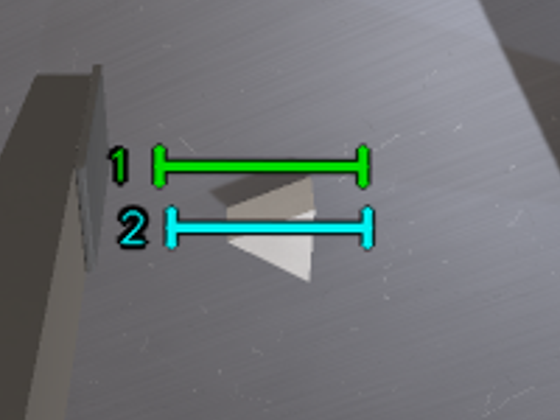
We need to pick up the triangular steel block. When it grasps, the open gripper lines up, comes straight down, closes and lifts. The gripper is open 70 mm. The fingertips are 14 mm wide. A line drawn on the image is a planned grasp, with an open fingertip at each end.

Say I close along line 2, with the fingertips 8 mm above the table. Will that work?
Yes.
